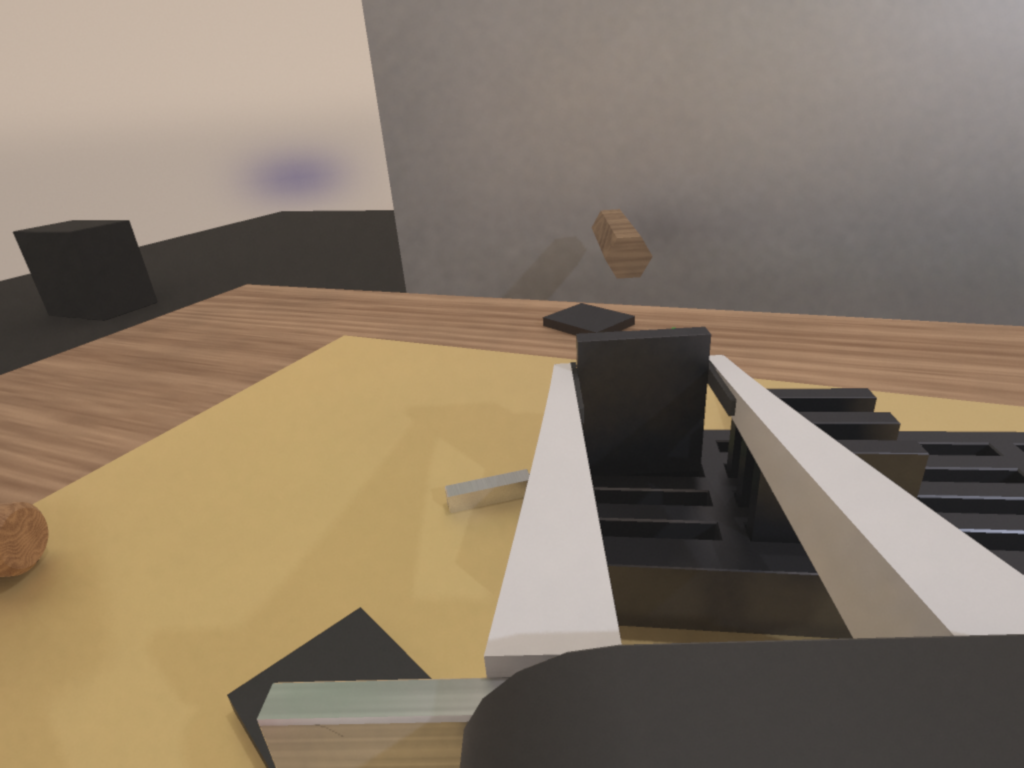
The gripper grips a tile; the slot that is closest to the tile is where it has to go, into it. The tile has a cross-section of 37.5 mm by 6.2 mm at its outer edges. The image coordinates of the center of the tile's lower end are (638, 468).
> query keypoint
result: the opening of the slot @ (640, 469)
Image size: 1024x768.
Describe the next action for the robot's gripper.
Turn the tile 6° clockwise, as seen from its tail end. Shift the tile 0.7 mm right and 2.8 mm to the far side. Then slide it straight in.
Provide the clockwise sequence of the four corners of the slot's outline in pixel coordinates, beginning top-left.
(582, 462), (700, 463), (703, 476), (581, 474)
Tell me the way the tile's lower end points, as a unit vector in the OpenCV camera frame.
[0.07, 0.90, 0.43]
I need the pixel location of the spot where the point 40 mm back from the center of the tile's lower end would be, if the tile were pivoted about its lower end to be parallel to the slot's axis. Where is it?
(641, 353)
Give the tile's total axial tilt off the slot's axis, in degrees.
0°
